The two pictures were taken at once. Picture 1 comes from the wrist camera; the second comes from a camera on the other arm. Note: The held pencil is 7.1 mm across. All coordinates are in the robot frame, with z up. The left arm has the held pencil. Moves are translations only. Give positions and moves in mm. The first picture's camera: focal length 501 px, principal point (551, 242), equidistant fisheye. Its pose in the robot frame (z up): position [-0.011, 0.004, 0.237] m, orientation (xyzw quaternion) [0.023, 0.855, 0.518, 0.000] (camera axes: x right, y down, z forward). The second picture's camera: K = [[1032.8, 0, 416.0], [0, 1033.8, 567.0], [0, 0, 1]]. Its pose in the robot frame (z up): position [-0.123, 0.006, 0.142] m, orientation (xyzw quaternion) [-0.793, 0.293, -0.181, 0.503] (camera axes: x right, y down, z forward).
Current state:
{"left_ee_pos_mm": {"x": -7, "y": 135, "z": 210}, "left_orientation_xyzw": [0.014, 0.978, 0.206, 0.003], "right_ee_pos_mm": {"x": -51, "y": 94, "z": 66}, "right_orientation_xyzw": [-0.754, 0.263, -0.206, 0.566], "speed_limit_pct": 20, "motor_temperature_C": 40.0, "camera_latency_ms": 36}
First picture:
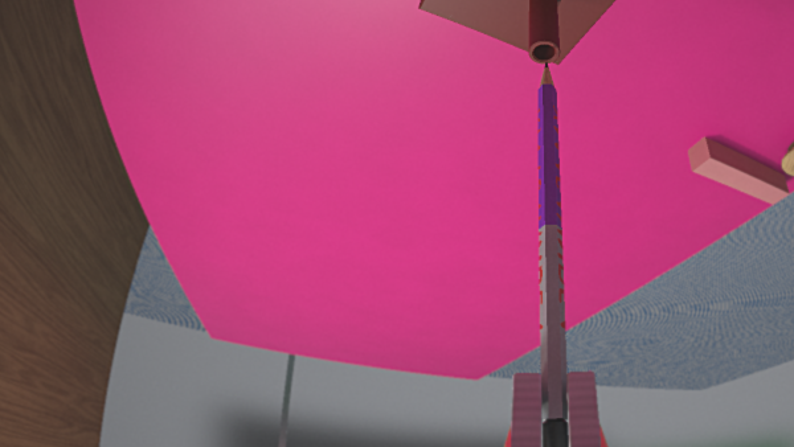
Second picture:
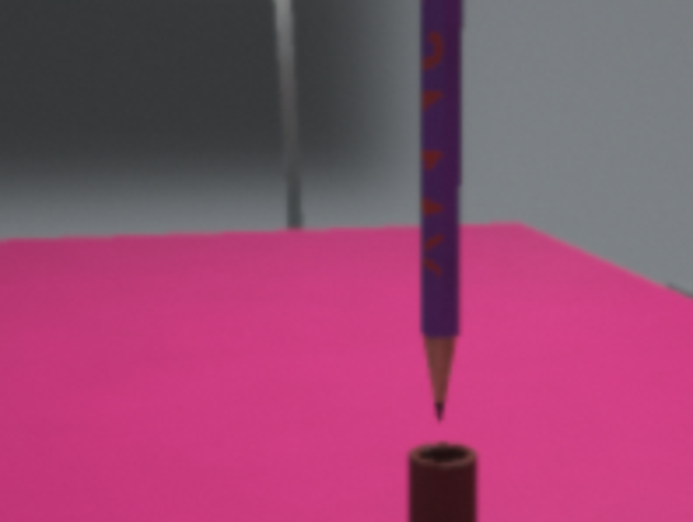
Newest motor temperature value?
40.0 C
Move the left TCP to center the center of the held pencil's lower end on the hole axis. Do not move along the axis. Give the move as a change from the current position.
{"x": 1, "y": 0, "z": 0}
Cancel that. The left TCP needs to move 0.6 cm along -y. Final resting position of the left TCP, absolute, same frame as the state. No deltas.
{"x": -7, "y": 129, "z": 210}
